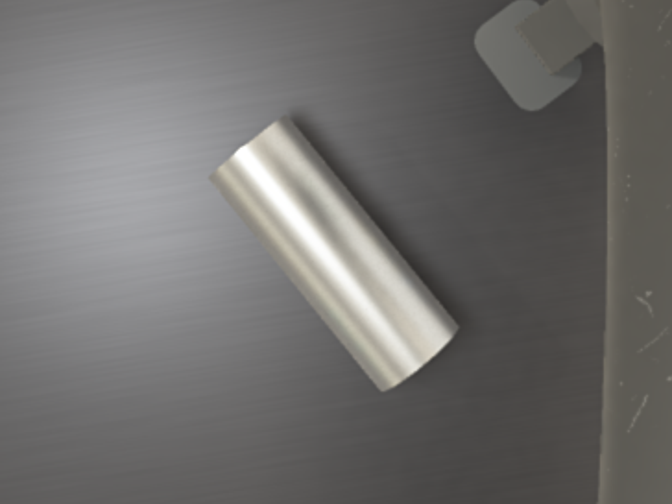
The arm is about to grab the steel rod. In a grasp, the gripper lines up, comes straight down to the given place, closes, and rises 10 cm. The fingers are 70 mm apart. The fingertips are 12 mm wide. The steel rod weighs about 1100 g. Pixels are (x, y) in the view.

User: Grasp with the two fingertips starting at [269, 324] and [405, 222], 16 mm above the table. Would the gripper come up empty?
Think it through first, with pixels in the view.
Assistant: Way in: clear.
The fingers overlap it by 25 mm from their tips.
Width at the pads: 41 mm
Once gripped, the pads press on it head-on.
Weight: about 1100 g
Center of mass: [333, 252], 8 mm horizontally from the middle of where it's gripped
The pads can hold that.
Answer: No.
